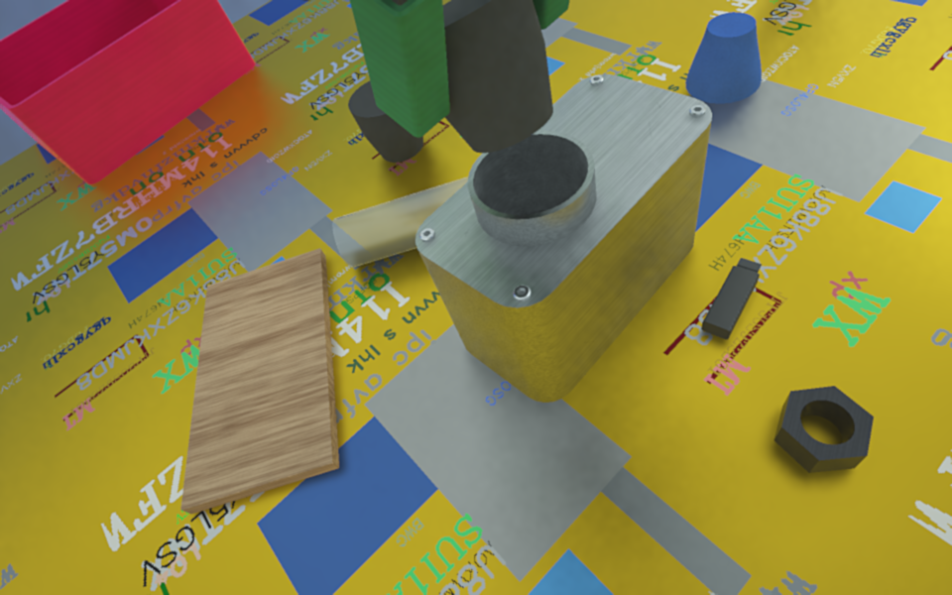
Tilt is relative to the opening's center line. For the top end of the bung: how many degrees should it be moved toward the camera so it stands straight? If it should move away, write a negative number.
+17°

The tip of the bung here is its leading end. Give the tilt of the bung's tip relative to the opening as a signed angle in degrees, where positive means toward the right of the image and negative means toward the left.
+12°

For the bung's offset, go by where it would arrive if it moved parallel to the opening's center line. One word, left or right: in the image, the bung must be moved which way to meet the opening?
right

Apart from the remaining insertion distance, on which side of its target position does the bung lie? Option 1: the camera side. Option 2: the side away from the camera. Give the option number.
2

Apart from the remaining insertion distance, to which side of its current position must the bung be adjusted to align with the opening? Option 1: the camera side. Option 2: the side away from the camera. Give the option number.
1

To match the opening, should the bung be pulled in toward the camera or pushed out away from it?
Pulled in
